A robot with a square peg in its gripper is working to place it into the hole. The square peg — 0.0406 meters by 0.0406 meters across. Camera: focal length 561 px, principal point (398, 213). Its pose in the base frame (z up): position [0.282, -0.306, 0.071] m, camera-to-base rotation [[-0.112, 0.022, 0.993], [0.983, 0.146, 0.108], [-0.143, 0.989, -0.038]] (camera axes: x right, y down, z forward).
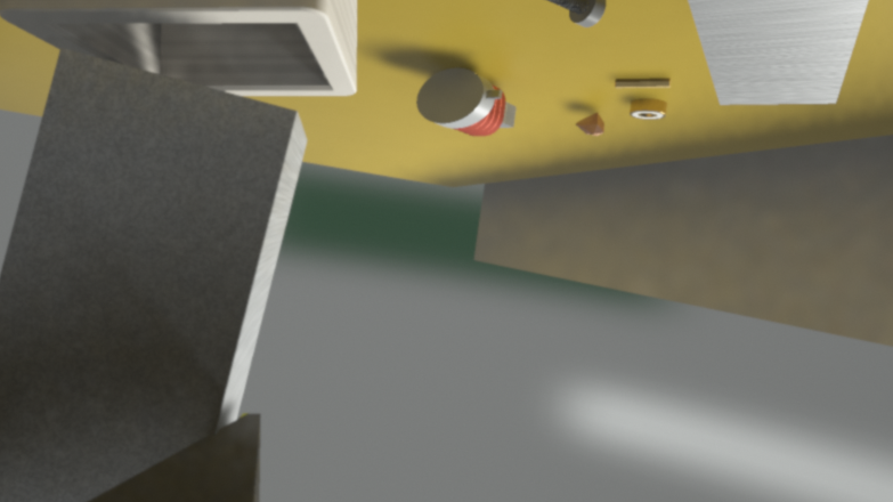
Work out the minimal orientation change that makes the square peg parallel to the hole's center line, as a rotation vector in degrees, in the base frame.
[-13, -2, 0]

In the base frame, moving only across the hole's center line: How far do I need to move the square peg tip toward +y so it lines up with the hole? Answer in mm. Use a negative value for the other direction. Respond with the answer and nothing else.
1.6

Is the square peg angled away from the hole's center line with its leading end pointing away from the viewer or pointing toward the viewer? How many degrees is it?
5° toward

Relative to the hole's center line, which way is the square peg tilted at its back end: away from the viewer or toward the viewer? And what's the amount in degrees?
5° away

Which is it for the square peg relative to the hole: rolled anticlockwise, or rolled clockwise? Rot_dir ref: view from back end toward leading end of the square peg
clockwise

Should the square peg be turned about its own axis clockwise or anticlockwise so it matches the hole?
anticlockwise

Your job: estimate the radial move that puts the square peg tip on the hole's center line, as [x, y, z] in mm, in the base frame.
[-2.2, 1.6, -0.3]

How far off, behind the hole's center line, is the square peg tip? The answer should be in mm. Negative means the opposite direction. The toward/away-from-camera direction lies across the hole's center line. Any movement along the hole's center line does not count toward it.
2.5

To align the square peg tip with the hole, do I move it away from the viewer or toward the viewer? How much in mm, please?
2.5 mm toward

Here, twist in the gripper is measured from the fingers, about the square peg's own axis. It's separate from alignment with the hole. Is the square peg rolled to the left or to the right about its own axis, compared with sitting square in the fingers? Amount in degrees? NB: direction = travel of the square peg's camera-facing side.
8° right

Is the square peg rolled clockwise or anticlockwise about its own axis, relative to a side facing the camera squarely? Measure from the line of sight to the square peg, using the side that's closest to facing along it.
anticlockwise

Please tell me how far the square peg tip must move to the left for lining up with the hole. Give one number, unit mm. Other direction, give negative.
-1.1

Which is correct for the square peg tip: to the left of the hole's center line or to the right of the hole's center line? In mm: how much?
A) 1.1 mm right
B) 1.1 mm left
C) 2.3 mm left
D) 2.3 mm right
B

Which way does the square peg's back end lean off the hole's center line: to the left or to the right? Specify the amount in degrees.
13° left

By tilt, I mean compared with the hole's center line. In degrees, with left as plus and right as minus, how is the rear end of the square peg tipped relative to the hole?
+13°
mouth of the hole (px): (214, 63)
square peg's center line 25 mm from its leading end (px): (177, 218)
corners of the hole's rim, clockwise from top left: (49, 26), (292, 25), (329, 89), (159, 89)
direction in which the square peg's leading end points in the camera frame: [0.24, -0.97, 0.03]
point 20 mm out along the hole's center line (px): (212, 160)
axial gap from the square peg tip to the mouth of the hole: 7.7 mm
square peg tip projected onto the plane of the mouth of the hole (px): (208, 66)
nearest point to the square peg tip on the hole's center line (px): (213, 100)
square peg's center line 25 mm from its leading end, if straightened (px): (205, 222)
